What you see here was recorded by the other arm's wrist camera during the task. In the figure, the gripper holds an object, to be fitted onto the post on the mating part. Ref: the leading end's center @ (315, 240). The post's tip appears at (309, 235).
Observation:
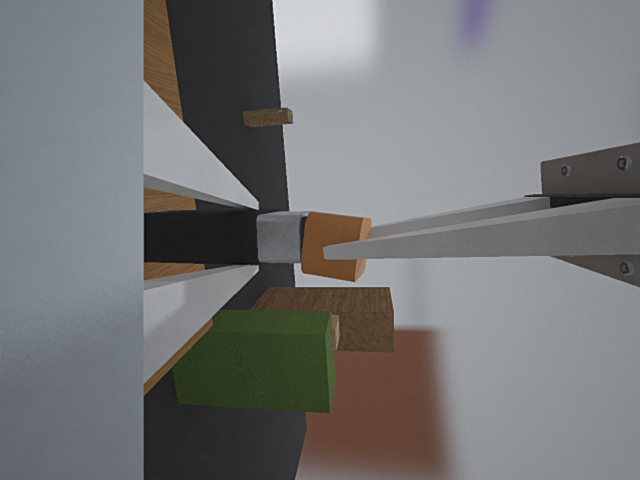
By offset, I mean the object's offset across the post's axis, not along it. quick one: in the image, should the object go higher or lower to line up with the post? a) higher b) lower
a

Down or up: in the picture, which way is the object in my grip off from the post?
down

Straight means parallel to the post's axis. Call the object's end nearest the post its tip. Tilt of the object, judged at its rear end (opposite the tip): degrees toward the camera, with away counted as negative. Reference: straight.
2°

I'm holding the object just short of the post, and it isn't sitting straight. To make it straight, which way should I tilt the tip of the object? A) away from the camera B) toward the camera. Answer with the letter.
B

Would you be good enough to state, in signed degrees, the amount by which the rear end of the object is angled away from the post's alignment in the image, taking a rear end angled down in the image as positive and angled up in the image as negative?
+7°

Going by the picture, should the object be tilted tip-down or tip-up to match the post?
tip-down

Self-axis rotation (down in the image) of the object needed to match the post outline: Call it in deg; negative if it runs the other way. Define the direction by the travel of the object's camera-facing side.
5

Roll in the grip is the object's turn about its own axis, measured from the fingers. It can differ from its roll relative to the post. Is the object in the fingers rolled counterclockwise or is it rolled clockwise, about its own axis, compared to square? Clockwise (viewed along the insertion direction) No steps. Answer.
Clockwise
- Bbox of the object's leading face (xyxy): [299, 210, 329, 275]
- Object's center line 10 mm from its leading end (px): (336, 243)
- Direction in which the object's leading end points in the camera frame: [-0.96, -0.14, 0.25]
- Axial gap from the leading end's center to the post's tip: 3.0 mm
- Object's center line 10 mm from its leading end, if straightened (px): (336, 240)
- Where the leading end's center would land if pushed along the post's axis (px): (309, 240)
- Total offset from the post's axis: 2.8 mm
